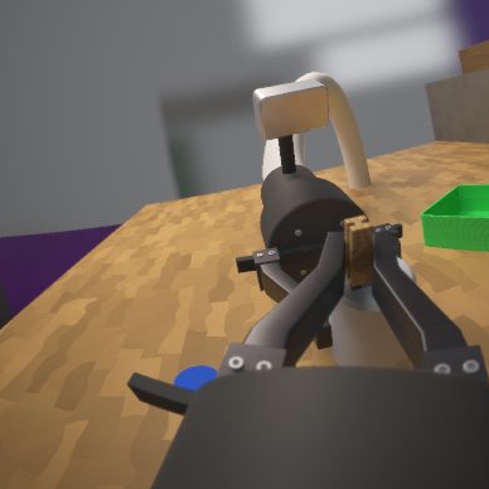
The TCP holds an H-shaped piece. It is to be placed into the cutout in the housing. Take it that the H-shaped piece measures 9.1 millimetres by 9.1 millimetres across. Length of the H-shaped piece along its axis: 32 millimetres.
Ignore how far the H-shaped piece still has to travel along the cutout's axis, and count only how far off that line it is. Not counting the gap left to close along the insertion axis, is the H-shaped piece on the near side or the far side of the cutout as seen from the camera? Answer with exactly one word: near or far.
near
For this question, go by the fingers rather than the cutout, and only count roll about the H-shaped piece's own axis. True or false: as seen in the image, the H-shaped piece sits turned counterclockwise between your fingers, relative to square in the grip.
True
